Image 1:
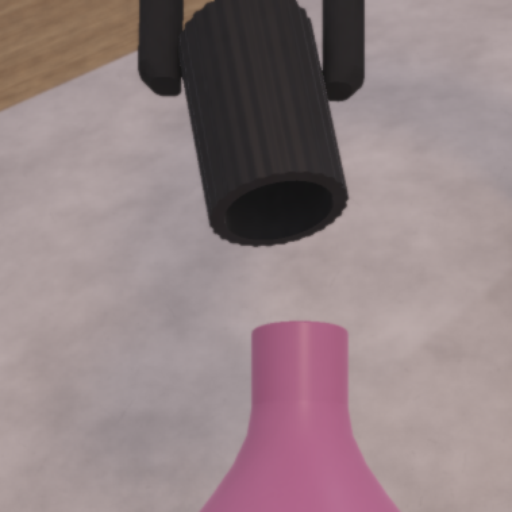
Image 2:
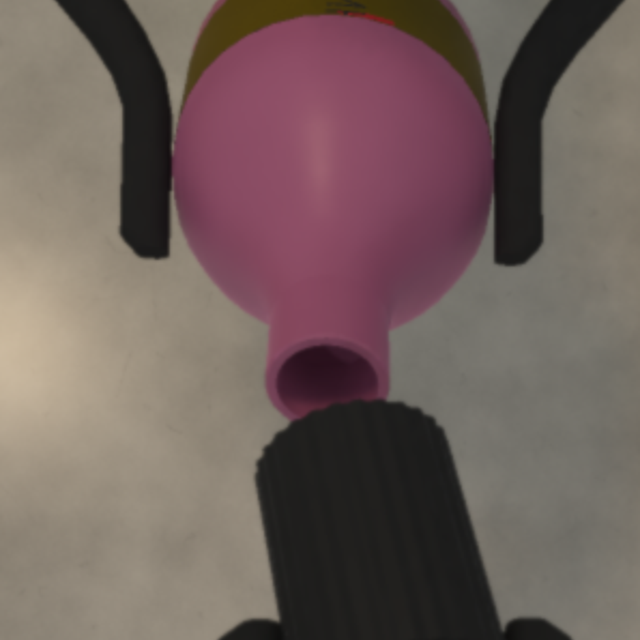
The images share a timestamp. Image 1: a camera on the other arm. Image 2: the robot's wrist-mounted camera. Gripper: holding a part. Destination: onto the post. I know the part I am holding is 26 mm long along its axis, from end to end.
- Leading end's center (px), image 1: (279, 212)
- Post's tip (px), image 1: (299, 331)
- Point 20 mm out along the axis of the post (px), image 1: (299, 190)
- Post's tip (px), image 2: (327, 385)
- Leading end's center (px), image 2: (352, 465)
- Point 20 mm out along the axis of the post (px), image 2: (323, 519)
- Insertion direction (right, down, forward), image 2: [-0.01, -0.76, 0.65]
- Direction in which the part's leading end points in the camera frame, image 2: [-0.20, -0.83, 0.52]
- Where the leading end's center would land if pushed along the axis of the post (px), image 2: (353, 363)
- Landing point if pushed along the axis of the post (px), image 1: (279, 326)
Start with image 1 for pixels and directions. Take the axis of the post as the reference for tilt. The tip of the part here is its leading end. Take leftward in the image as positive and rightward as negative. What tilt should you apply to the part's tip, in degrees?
11°
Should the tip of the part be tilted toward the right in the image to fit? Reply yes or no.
no
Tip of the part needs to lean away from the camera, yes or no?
Yes
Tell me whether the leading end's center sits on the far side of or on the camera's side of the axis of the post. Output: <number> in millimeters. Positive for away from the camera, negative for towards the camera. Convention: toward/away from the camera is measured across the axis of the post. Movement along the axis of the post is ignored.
-3.1
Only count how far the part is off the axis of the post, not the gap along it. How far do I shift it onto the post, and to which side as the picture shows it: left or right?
2.9 mm to the right
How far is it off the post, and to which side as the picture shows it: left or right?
2.9 mm to the left
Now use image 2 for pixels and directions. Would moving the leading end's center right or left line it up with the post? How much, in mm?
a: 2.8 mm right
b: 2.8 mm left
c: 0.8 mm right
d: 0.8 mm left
b
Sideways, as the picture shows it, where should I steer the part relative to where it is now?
Further left
